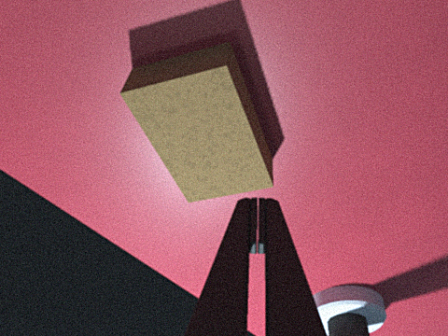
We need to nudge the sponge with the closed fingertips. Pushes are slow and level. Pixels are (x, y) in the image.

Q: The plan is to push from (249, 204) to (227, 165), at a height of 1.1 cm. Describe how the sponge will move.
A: It slides along with almost no turn.
